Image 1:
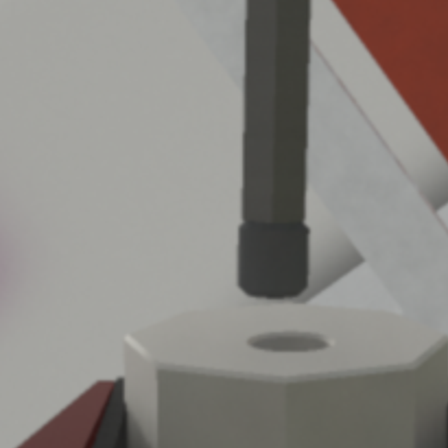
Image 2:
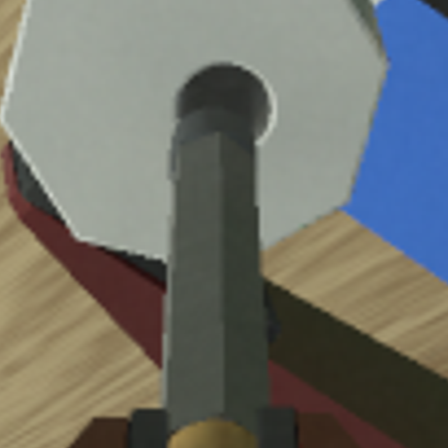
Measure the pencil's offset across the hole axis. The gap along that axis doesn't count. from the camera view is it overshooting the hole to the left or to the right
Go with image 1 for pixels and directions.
to the left
